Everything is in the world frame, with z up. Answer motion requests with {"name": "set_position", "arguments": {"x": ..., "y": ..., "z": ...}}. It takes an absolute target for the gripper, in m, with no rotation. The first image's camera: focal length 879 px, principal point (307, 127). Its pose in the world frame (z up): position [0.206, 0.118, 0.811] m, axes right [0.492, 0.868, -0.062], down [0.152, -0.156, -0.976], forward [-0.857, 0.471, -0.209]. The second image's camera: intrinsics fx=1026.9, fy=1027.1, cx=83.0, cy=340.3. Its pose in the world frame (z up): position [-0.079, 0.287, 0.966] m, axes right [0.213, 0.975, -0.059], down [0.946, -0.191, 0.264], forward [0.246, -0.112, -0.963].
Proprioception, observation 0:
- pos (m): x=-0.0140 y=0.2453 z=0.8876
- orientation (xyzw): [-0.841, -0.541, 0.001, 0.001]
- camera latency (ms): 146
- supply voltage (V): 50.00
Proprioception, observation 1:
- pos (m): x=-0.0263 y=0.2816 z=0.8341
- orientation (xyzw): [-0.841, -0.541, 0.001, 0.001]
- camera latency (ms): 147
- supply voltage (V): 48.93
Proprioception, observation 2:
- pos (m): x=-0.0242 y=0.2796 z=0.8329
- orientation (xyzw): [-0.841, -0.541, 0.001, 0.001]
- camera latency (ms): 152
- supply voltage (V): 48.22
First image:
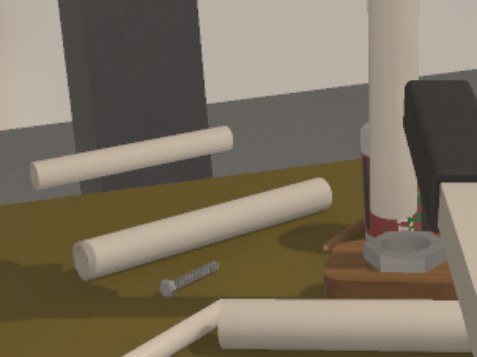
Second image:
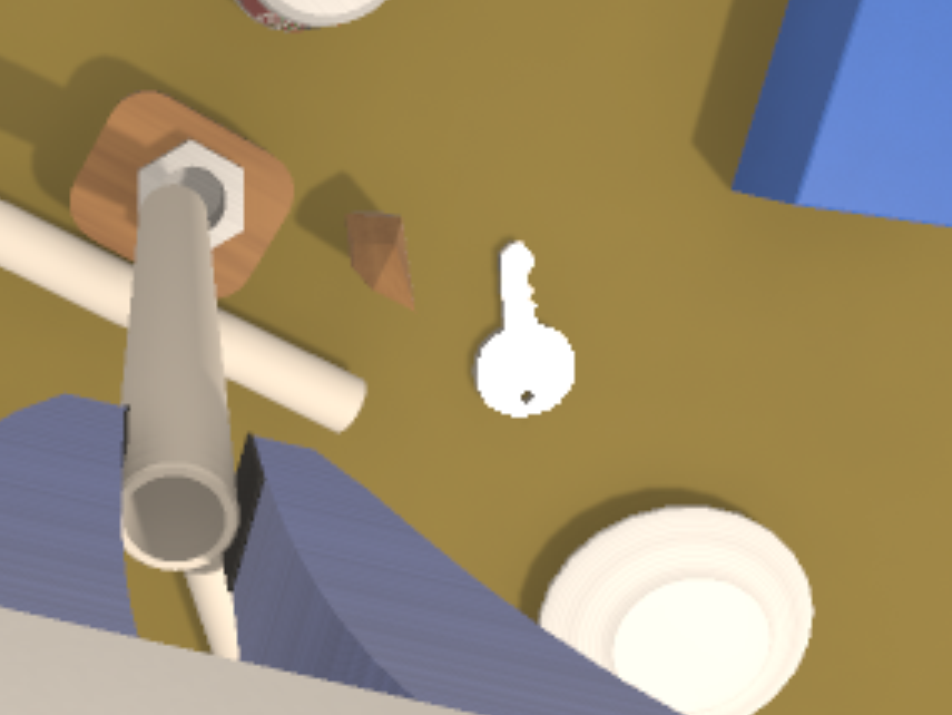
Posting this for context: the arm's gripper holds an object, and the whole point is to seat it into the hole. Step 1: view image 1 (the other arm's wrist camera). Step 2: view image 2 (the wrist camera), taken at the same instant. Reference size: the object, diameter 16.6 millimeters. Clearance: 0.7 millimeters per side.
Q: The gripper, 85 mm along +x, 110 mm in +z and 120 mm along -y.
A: {"name": "set_position", "arguments": {"x": 0.0608, "y": 0.1596, "z": 0.9429}}

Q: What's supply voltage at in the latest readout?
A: 48.22 V
